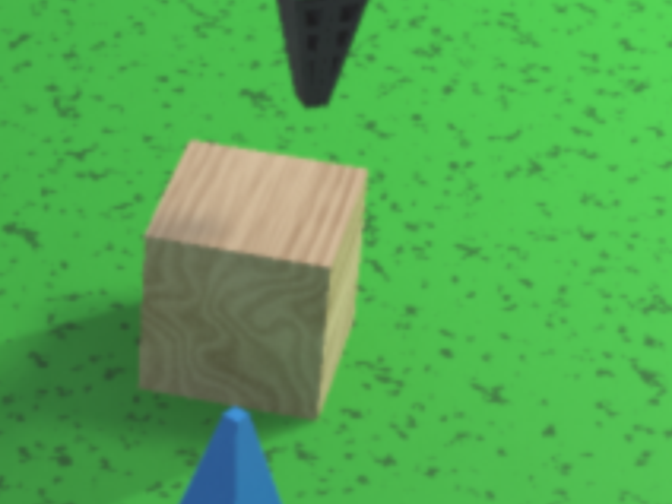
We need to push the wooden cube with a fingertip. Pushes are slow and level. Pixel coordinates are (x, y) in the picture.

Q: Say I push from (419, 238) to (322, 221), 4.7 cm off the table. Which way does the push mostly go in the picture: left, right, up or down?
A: left

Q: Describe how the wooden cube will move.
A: It slides, and turns counterclockwise by about 15° (seen from above).
